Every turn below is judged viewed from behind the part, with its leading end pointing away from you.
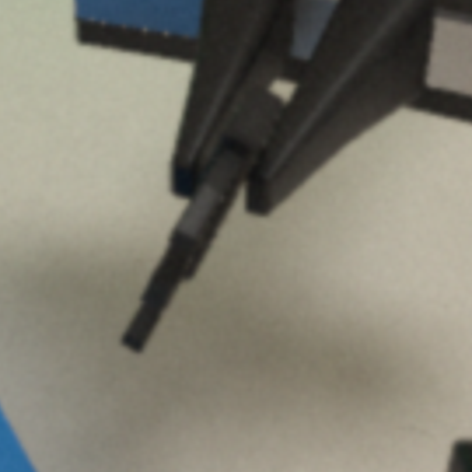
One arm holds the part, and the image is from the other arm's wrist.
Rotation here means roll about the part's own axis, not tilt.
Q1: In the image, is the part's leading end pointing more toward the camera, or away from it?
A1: Toward
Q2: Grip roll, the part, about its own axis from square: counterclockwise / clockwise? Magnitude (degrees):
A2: 20 deg counterclockwise
